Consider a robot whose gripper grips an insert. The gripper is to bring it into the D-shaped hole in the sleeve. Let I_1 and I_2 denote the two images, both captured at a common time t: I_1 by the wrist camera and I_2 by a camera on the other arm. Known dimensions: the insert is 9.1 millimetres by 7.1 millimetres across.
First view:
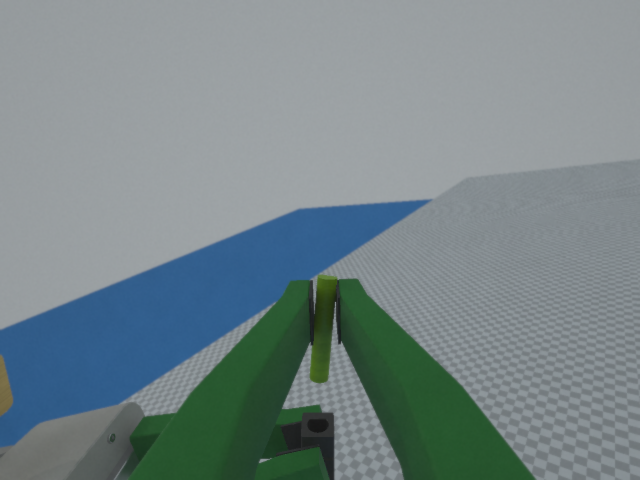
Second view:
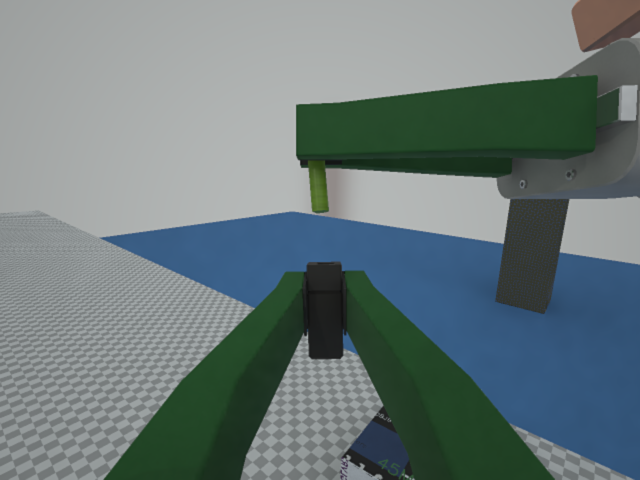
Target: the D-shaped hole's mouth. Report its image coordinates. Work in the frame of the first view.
[317, 424]

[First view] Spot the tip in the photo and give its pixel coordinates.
[318, 377]

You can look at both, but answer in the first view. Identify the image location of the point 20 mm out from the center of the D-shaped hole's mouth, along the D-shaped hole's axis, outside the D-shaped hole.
[317, 387]

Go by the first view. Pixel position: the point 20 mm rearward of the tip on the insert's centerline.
[322, 338]

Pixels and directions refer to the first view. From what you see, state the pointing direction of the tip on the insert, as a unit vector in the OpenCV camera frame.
[-0.08, 0.98, 0.16]

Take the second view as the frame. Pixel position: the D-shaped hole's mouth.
[324, 263]

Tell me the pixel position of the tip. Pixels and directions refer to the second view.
[319, 211]

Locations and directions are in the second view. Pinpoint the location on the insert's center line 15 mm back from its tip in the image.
[316, 180]

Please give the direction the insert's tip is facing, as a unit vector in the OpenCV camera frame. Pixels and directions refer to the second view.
[0.08, 0.99, -0.07]

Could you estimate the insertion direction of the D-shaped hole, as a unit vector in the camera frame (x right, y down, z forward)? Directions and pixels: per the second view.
[0.02, 1.00, 0.02]

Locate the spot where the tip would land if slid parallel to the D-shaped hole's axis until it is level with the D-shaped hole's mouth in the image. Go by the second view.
[320, 263]

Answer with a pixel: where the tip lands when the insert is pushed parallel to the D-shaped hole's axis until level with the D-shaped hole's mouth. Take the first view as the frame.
[319, 421]

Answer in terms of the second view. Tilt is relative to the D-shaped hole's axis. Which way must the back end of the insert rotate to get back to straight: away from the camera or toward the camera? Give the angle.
Toward the camera, 5°

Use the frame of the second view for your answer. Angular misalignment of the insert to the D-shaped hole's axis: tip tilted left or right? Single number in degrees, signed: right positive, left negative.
4

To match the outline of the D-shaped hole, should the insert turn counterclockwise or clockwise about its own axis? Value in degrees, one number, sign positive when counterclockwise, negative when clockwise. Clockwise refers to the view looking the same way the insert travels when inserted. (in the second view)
14

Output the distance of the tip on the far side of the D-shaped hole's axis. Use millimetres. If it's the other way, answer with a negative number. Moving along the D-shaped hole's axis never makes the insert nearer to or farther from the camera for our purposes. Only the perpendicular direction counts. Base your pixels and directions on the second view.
1
